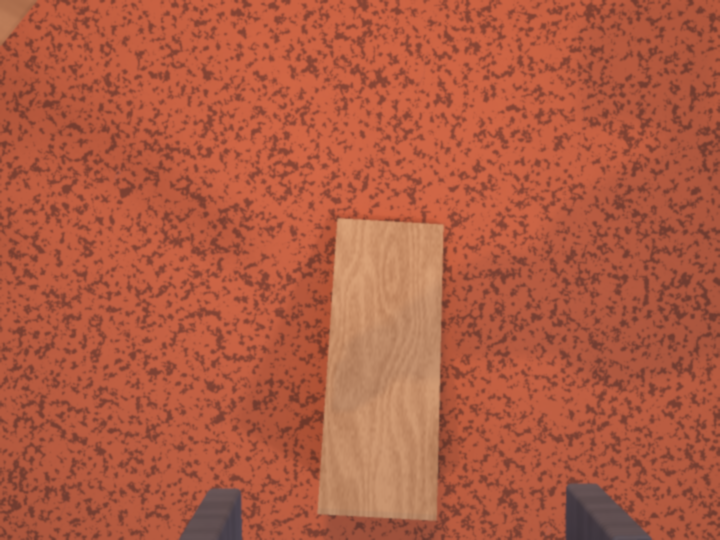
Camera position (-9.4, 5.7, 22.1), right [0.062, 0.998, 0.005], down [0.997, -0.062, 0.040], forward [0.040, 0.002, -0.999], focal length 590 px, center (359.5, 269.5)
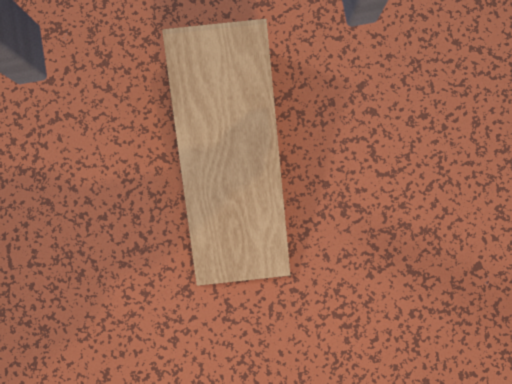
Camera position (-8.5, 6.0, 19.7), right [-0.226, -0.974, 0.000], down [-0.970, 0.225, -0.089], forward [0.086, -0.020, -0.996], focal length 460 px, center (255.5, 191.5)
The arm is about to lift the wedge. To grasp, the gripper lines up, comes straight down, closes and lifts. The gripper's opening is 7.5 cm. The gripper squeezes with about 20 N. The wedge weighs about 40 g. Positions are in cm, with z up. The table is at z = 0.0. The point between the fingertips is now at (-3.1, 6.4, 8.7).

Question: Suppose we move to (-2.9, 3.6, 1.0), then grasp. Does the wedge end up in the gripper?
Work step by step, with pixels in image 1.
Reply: Open fingertips: (209, 430) and (416, 427)
Their height above the table: 1.0 cm
Way in: a finger hits the wedge at (424, 462).
Answer: No
